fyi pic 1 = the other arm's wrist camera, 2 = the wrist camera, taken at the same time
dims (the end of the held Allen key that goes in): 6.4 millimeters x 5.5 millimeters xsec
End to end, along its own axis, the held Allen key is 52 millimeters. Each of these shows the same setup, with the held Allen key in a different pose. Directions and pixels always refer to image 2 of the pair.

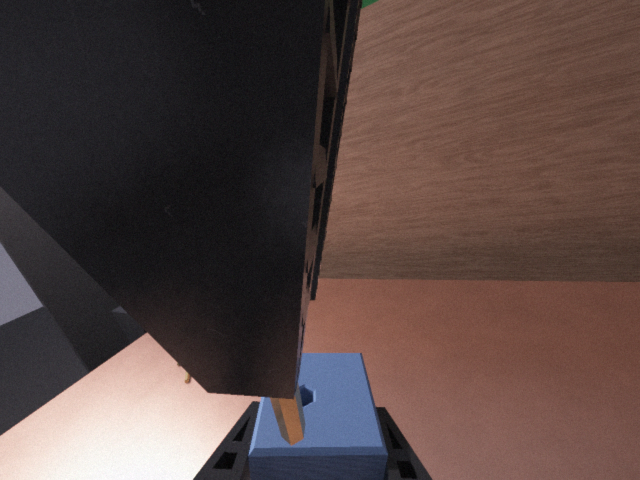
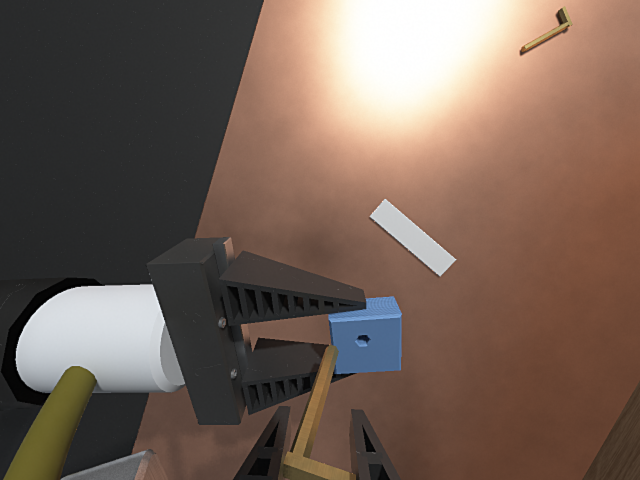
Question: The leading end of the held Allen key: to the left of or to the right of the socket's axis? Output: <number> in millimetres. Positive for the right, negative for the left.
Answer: -15.3
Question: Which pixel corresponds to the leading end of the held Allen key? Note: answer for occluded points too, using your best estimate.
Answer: (332, 349)
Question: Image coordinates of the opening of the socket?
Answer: (363, 340)
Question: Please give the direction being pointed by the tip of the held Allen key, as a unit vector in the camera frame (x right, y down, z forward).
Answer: [0.26, -0.28, 0.92]
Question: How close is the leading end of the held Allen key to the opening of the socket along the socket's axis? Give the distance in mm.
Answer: 6.6 mm

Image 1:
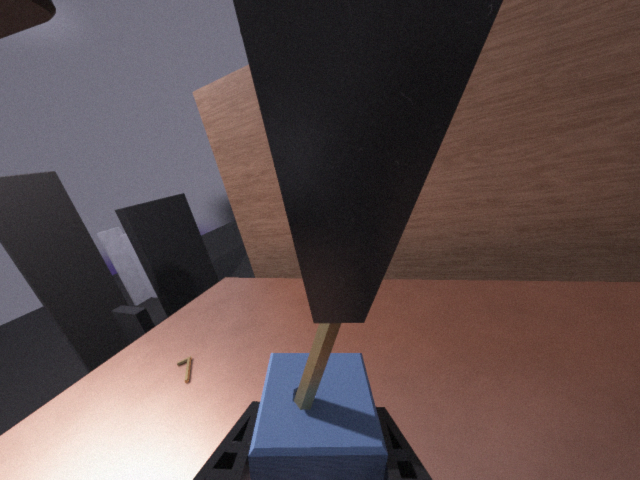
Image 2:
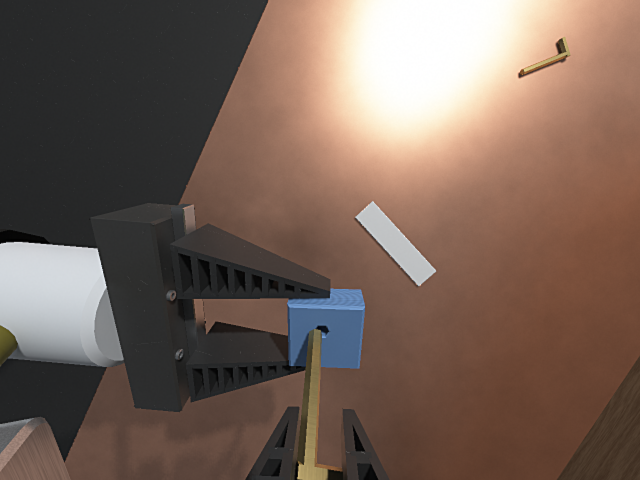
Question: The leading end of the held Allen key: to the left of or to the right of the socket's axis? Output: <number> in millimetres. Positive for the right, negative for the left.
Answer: -2.9
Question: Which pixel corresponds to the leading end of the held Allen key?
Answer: (315, 332)
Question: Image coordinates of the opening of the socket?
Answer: (321, 331)
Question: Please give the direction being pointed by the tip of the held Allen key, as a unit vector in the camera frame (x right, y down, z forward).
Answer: [0.04, -0.54, 0.84]
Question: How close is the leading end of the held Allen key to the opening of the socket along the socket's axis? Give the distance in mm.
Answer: 0.8 mm

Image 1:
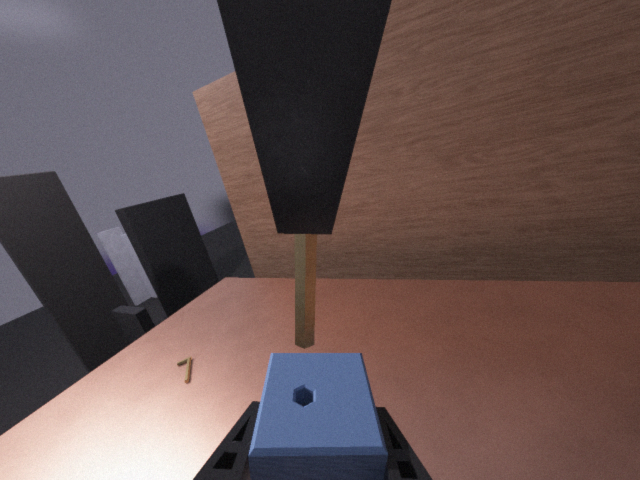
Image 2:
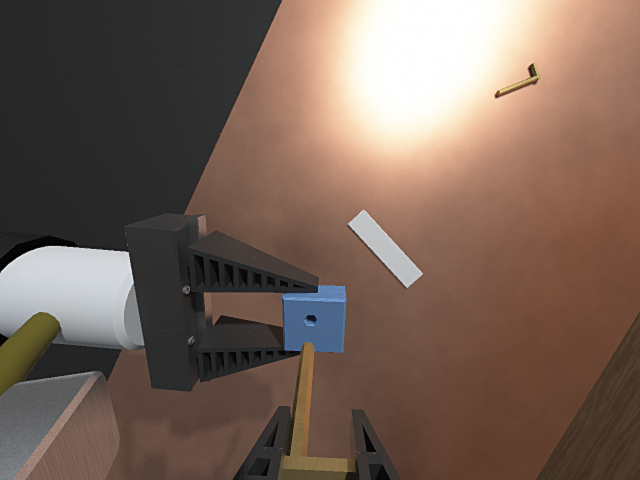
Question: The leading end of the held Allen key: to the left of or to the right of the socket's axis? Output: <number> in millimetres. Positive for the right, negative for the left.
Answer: 0.0
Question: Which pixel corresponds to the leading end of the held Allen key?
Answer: (308, 346)
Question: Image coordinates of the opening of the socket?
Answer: (310, 320)
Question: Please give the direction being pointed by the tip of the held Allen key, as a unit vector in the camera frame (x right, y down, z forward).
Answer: [0.03, -0.30, 0.95]
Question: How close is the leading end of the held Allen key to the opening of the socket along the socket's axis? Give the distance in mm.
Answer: 20.6 mm

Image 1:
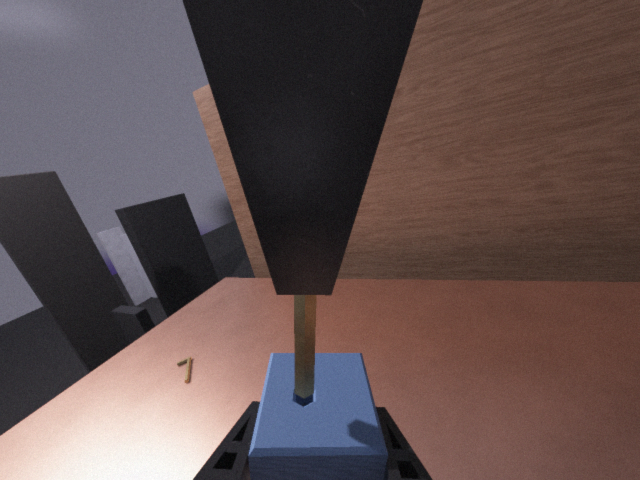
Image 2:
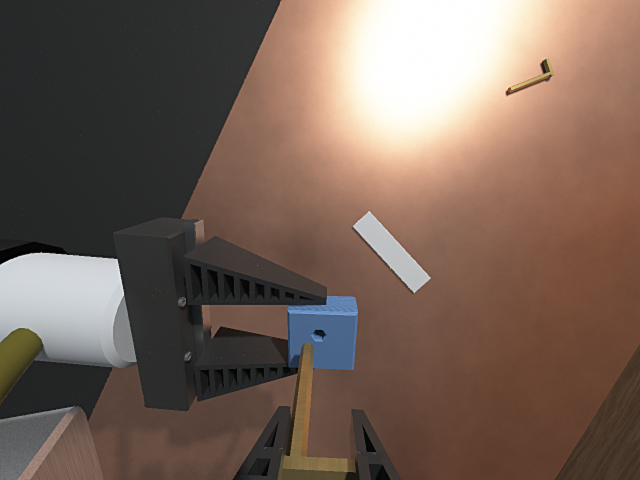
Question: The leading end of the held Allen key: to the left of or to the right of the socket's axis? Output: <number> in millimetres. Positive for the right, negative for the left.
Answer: -4.9
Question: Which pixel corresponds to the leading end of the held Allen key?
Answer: (308, 346)
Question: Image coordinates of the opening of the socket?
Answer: (318, 335)
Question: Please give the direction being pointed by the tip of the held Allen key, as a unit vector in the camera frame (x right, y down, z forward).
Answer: [0.03, -0.30, 0.95]
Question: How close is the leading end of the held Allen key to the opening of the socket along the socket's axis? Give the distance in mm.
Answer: 8.1 mm

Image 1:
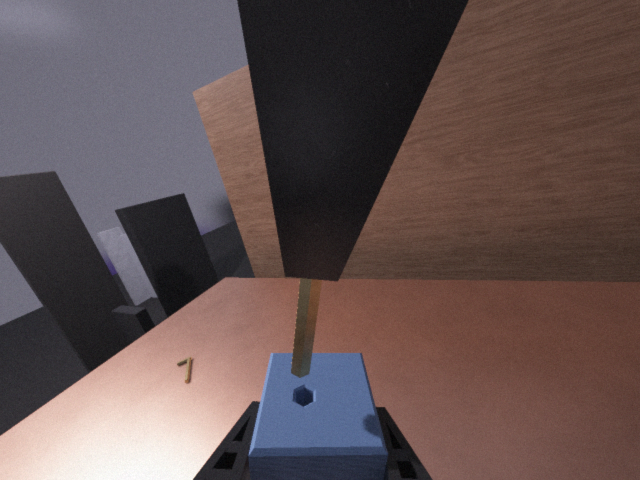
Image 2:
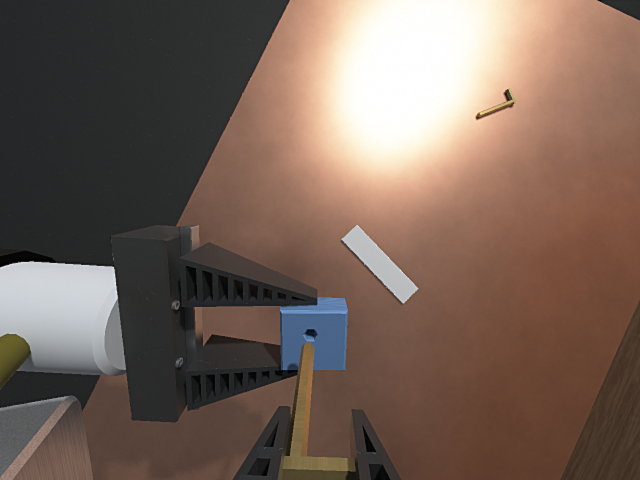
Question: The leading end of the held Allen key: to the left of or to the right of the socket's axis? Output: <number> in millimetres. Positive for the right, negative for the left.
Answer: -1.0
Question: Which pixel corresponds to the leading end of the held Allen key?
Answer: (308, 346)
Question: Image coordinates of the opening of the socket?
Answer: (310, 335)
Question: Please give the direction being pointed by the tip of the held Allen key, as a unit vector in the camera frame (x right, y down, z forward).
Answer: [0.03, -0.30, 0.95]
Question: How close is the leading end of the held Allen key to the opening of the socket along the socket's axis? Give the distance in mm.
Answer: 11.2 mm
